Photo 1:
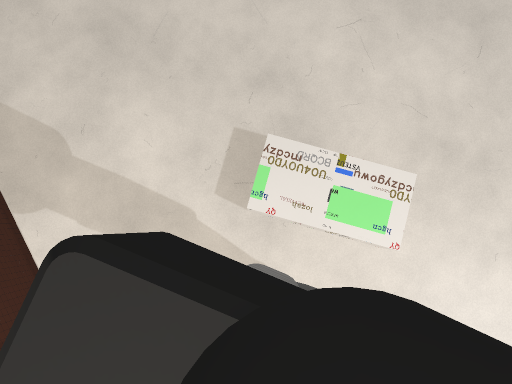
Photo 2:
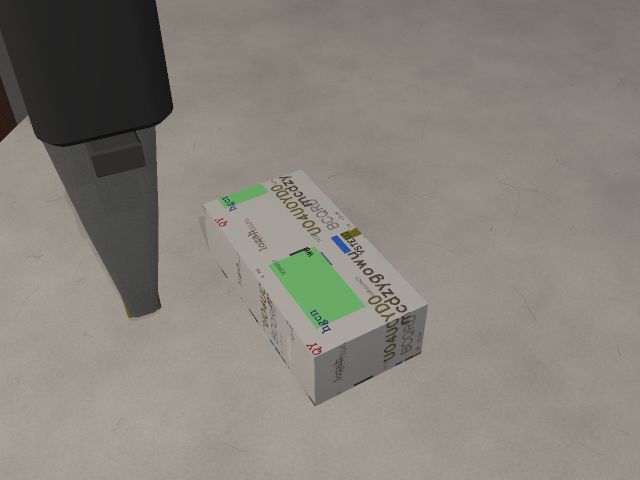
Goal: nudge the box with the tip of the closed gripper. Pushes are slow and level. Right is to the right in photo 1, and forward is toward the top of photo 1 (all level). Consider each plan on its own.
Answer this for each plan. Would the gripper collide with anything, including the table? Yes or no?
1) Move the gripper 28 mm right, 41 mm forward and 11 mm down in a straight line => Yes
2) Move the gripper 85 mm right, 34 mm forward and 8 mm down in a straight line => Yes
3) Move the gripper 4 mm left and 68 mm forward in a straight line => Yes
